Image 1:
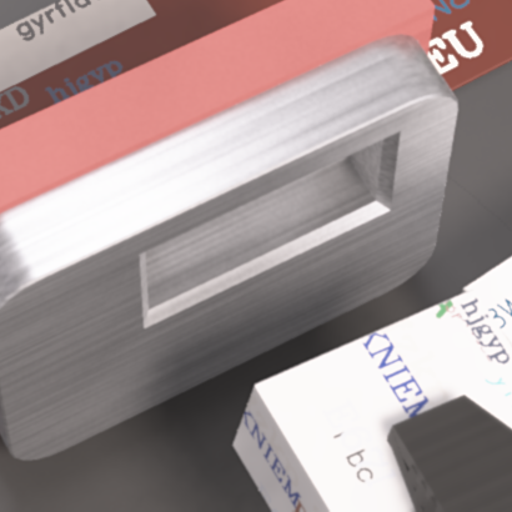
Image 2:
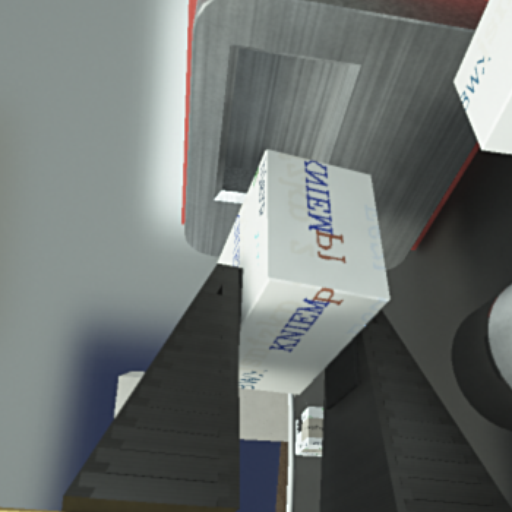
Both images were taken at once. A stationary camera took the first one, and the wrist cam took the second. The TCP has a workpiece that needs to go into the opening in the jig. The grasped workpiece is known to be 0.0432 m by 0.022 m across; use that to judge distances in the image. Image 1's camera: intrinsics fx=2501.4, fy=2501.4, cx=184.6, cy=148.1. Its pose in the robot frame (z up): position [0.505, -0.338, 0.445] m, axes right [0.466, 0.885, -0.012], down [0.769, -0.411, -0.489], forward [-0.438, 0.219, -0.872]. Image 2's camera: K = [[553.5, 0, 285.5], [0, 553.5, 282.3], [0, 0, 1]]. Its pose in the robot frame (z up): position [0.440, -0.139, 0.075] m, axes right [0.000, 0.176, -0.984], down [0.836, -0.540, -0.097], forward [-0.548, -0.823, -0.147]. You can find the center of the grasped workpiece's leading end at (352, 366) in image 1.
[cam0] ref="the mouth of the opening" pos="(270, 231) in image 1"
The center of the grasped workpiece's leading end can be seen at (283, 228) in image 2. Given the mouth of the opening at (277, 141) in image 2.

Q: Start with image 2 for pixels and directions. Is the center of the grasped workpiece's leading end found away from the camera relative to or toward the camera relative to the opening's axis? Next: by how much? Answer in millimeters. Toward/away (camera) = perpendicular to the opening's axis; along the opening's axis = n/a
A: 0.1 mm toward
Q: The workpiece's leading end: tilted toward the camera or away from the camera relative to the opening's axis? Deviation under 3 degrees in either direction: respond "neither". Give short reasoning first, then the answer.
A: If it were straight, the workpiece would be seen about 51° from end-on
It's seen about 51° from end-on
Its rear end leans 51 - 51 = 0°
Answer: neither
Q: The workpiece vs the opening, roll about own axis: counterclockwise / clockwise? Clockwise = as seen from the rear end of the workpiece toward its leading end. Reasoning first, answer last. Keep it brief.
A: Across its leading end, its midline runs from (236, 218) to (328, 237)
Matched to the opening, that would run from (234, 223) to (330, 232)
So it's rolled about 10° clockwise
Answer: Clockwise
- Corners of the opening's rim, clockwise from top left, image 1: (150, 254), (389, 141), (381, 209), (153, 319)
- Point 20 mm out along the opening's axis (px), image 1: (326, 323)
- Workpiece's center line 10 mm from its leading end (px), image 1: (382, 414)
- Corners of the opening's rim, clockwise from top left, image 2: (238, 53), (349, 71), (307, 206), (221, 196)
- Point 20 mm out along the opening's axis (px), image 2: (277, 200)
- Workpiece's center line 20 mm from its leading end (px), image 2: (285, 303)
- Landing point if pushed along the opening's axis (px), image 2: (283, 141)
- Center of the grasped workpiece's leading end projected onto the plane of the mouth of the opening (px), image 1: (271, 234)
